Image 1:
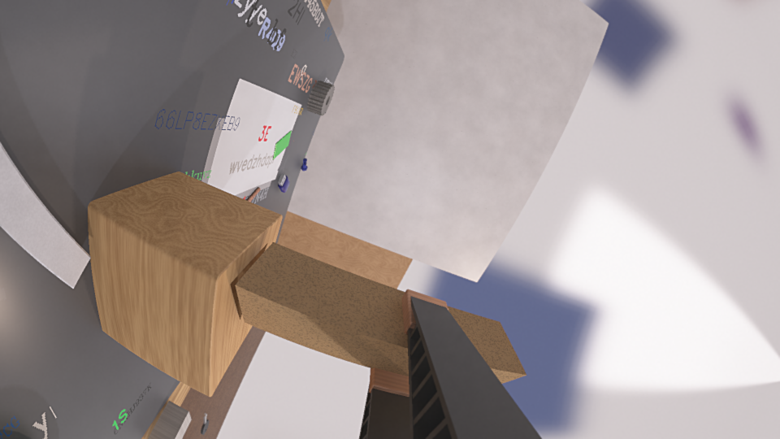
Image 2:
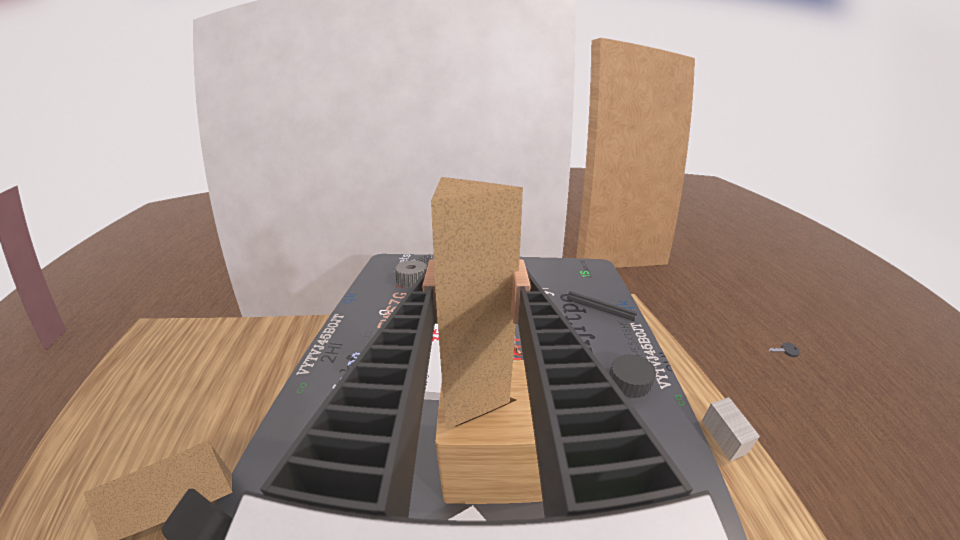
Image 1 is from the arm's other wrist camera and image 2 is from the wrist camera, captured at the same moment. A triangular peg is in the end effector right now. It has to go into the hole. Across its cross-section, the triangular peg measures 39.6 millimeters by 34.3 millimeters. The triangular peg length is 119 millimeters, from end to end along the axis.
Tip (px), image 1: [251, 283]
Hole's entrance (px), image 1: [246, 282]
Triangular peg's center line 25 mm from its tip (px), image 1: [306, 305]
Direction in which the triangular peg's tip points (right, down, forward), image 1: [-0.93, -0.36, -0.12]
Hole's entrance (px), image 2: [477, 400]
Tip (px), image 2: [468, 402]
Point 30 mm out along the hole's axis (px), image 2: [477, 361]
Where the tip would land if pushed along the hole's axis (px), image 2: [468, 407]
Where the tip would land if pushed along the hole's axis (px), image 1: [243, 279]

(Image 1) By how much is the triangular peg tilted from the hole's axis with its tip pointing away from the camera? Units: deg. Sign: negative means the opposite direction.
0

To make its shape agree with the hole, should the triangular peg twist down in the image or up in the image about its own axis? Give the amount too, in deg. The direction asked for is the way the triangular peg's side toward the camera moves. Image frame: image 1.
0 degrees

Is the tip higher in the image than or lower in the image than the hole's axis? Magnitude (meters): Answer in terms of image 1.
0.0006 m higher

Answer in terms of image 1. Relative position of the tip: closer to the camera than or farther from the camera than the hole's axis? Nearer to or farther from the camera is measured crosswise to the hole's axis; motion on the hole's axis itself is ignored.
Closer

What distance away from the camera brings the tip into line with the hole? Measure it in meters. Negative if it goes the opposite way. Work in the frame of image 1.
0.0072
